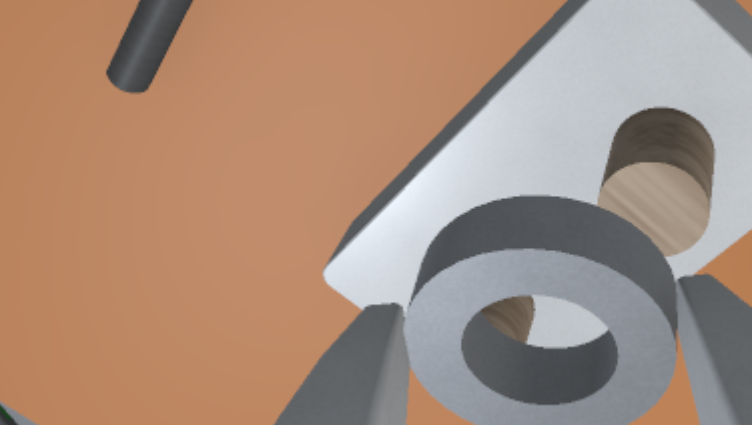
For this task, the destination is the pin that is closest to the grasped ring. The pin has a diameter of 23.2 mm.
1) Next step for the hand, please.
Tilt the grasped ring's rear end 5° to the left and 5° toward the viewer, pivoting on its leading end. Shift the grasped ring 15 mm to the right and 10 mm away from the viewer. Then push it straight on.
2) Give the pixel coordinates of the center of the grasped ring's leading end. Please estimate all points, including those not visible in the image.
[548, 296]
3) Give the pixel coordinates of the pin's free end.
[653, 211]
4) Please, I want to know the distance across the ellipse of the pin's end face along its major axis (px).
113 px
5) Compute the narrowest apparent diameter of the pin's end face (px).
95 px
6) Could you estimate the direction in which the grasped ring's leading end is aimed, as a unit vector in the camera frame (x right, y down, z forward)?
[0.05, -0.63, 0.77]
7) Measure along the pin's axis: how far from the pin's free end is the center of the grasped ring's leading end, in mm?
47 mm
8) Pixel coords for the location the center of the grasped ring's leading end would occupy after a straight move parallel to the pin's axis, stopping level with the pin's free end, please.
[589, 153]
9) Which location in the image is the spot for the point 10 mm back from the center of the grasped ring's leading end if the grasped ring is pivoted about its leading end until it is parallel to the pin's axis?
[537, 334]
